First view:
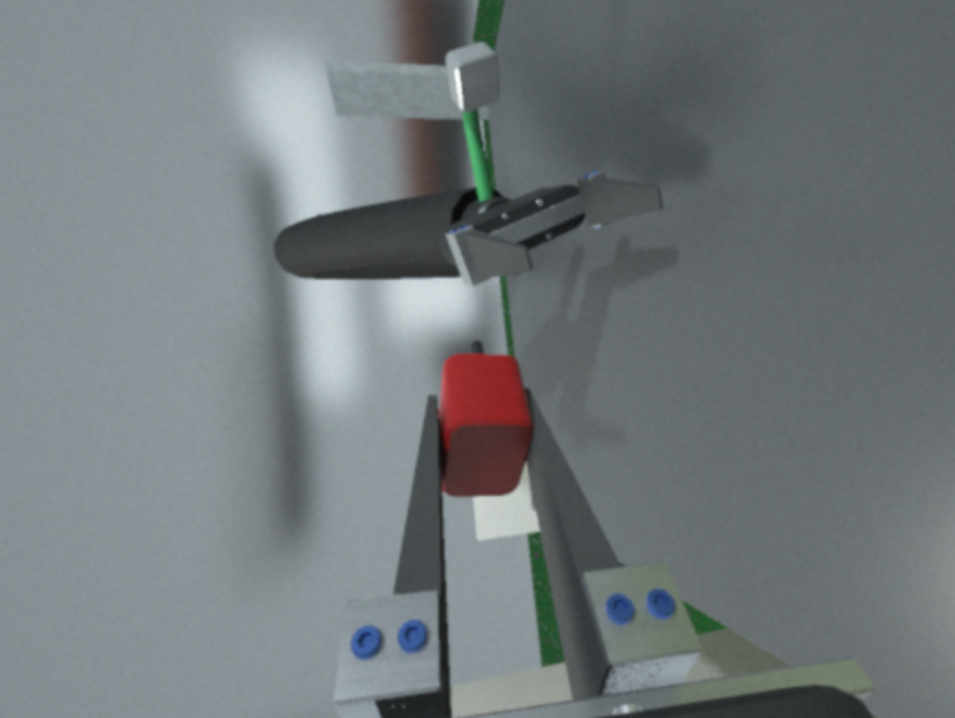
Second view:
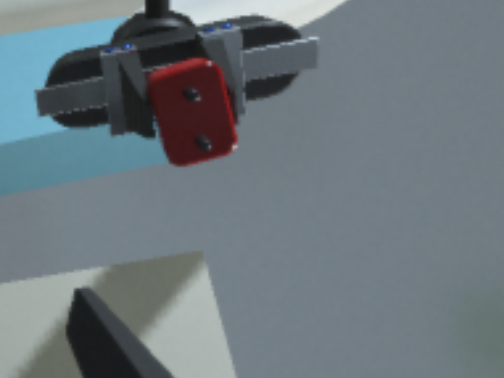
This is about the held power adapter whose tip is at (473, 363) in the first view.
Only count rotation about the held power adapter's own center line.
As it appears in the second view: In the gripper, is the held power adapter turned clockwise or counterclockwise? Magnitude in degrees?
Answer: 7° counterclockwise
